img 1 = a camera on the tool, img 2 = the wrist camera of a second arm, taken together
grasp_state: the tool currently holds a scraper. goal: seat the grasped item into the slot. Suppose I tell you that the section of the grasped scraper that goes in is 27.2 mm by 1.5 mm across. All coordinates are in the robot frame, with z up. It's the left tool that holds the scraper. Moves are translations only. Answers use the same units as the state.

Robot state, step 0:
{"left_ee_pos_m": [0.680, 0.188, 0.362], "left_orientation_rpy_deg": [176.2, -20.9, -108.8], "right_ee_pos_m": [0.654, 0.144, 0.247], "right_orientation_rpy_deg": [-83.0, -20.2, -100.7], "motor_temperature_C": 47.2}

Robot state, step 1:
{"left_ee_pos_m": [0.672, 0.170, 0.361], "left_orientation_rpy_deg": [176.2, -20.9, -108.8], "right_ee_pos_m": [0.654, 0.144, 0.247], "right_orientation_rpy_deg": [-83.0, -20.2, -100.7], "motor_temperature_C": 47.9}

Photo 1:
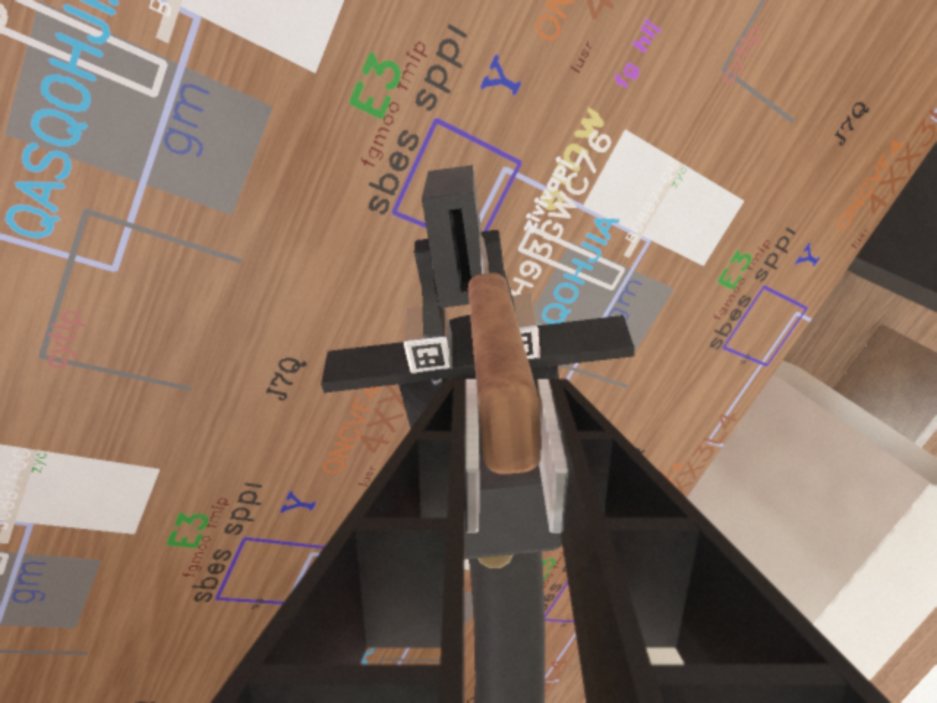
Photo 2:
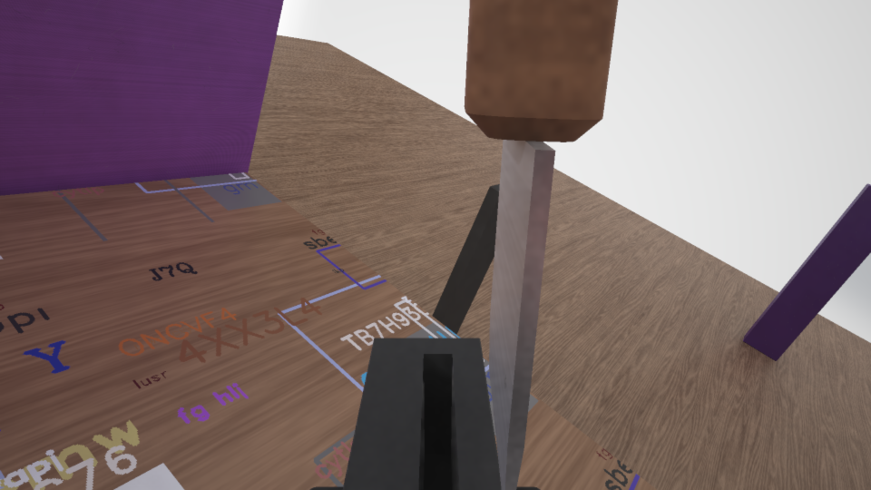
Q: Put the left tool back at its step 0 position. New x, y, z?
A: [0.680, 0.188, 0.362]
